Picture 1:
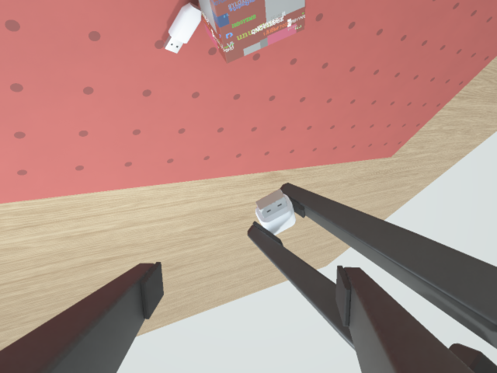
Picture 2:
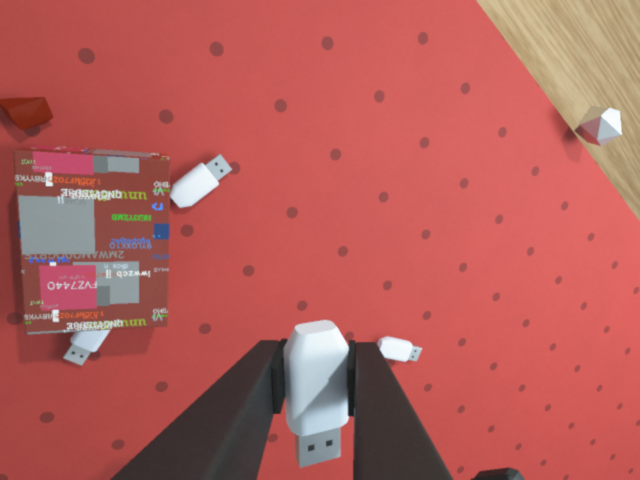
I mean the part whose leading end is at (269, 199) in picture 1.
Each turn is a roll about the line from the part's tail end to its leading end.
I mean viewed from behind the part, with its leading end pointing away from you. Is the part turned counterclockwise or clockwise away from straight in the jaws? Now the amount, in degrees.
Counterclockwise, 25°

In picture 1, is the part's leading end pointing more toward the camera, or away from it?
Toward

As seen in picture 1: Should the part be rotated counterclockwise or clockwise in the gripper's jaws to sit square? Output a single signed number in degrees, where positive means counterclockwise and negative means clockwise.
25

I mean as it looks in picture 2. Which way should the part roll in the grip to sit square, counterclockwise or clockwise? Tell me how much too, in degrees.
Clockwise, 25°

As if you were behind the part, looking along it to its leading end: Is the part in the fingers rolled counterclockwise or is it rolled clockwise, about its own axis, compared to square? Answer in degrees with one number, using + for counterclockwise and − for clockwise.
25
